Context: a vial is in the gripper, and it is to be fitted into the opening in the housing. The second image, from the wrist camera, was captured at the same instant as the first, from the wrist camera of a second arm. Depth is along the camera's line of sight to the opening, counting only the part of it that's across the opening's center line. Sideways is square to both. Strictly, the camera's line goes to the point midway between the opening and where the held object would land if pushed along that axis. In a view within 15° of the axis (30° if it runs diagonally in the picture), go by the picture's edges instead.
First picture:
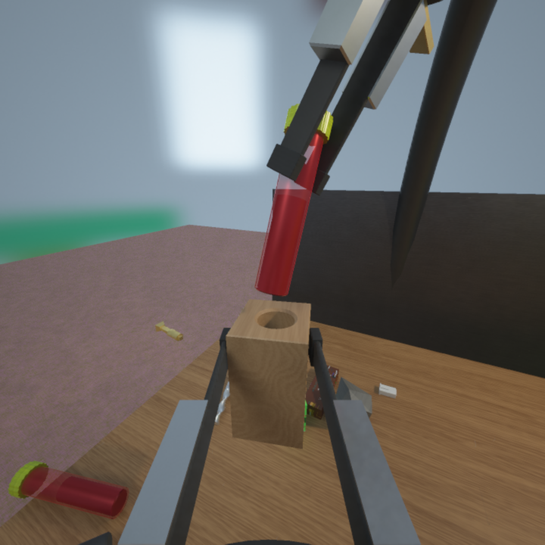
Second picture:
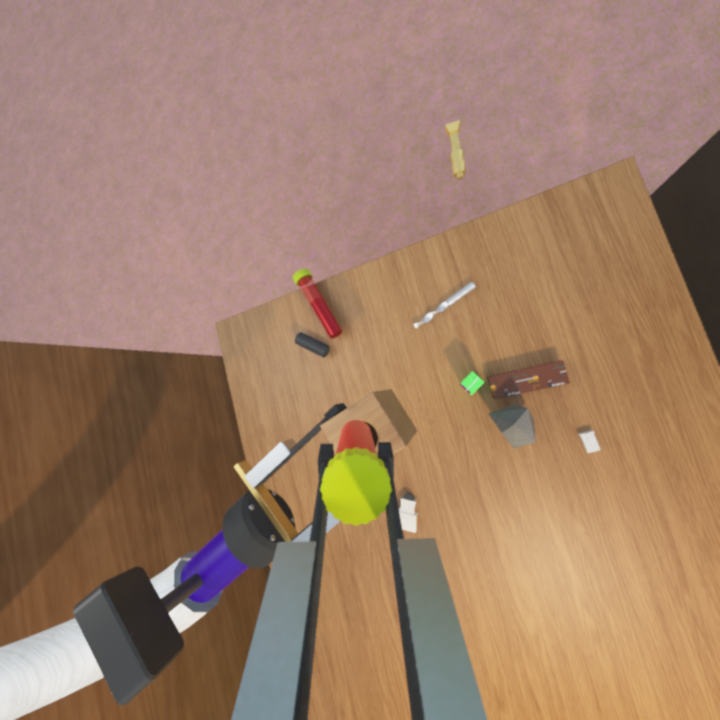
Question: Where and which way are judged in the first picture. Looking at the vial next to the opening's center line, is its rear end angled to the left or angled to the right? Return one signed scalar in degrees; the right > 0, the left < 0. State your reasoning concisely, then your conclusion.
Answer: Tip at (270,291)
50 mm back along its center line: (286,224)
If it were straight, that would be at (270,222)
The difference has a component of 15.4 px to the right
At about 1.45 px/mm, that's 15.4 / 1.45 = 10.6 mm
Its rear end leans asin(10.6 / 50) = 12° that way, so its tip points to the left
So: 12

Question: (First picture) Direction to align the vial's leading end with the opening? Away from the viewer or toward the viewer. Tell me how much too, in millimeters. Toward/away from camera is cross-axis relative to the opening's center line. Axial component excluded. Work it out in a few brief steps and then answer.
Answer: The first picture: tip at (270,291), opening at (275,317)
The second picture: tip at (355,435), opening at (361,438)
Let g be the gap along the axis, d the offset away from the first picture's camera, and s the offset to the right in the first picture
s ≈ -3.9 mm
In the first picture it looks 18.8 mm out along the axis: 0.88 g + 0.48 d + 0.01 s = 18.8
In the second picture it looks 2.8 mm out along the axis: 0.31 g - 0.94 d - 0.15 s = 2.8
Solving: g = 19.2 mm, d = 4.0 mm
So: Toward, 4.0 mm

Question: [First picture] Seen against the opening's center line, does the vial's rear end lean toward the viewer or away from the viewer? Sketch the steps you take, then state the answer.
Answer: If it were straight, the vial would be seen about 67° from end-on
It's seen about 79° from end-on
Its rear end leans 79 - 67 = 12° away from the viewer, so its tip points toward the viewer
So: Away

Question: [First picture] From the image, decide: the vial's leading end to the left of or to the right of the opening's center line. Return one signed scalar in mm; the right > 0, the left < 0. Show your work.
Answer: Tip at (270,291), opening at (275,317)
Gap along the axis ≈ 19.2 mm
Pushed straight in, it lands at (270,315)
Its miss has a component of 5.1 px to the left
Scale that way ≈ 1.33 px/mm
Offset = 5.1 / 1.33 = 3.8 mm
So: -3.8
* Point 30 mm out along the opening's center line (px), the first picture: (276,279)
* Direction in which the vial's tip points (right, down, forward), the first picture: [-0.22, 0.97, 0.12]
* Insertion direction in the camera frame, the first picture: [0.00, 0.95, 0.32]
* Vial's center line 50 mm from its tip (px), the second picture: (356,449)
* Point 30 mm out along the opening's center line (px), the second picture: (351,444)
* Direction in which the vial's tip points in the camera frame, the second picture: [-0.01, 0.03, 1.00]
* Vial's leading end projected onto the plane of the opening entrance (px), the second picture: (362,431)
